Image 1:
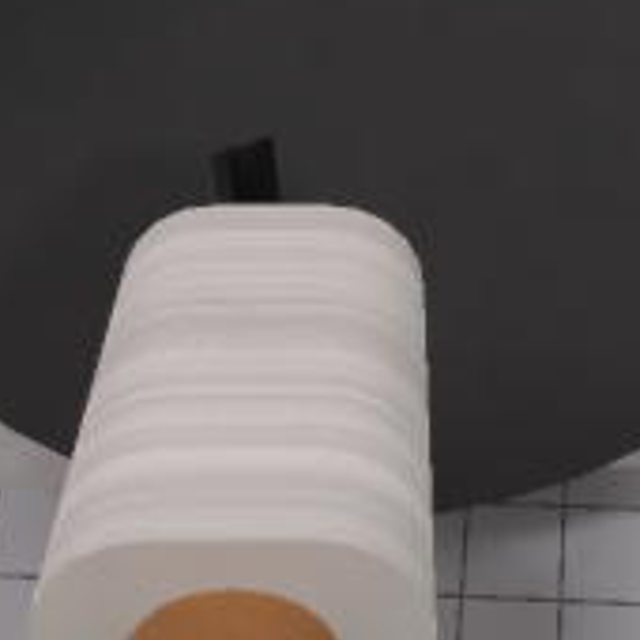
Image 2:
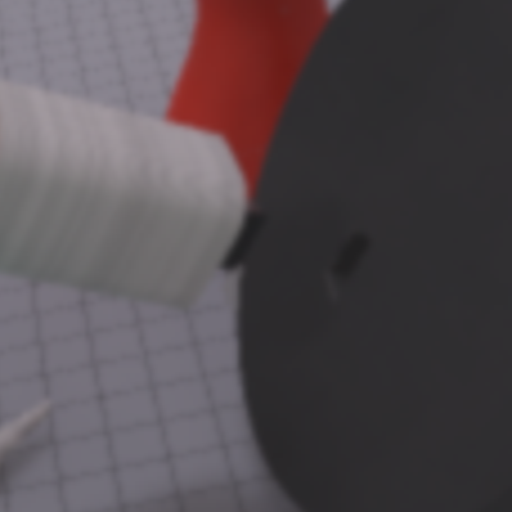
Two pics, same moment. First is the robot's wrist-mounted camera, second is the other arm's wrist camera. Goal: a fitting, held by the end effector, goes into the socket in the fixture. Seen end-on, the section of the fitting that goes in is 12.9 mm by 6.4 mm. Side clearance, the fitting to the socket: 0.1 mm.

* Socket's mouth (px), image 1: (246, 199)
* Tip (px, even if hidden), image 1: (282, 290)
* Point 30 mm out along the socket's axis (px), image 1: (198, 341)
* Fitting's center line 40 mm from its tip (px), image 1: (250, 582)
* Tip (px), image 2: (246, 233)
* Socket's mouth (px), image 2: (345, 259)
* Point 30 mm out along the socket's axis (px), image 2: (207, 214)
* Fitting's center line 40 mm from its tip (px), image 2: (34, 184)
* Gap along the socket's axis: 25.2 mm
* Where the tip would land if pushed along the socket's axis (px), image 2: (364, 271)
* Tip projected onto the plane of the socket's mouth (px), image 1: (312, 176)
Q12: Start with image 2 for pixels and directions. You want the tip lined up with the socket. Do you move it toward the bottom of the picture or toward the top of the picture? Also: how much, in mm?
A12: Up, 0.9 mm
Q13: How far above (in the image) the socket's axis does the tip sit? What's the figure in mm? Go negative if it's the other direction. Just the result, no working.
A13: -0.9
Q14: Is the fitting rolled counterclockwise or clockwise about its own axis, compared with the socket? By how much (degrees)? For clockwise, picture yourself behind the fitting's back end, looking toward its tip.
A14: Clockwise, 5 degrees
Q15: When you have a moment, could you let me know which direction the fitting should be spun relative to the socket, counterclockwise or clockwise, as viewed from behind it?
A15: Counterclockwise
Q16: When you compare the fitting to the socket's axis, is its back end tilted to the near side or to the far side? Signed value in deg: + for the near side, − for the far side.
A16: 2
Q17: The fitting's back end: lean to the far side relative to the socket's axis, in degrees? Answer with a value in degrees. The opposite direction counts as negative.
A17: -2
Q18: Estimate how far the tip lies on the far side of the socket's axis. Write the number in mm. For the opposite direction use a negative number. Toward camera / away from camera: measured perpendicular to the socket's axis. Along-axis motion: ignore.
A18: -7.3
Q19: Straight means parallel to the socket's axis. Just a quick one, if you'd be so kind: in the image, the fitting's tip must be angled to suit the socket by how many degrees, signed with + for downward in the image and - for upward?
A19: +4°
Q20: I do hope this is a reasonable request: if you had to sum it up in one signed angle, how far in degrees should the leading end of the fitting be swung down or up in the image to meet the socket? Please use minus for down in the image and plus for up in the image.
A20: -4°
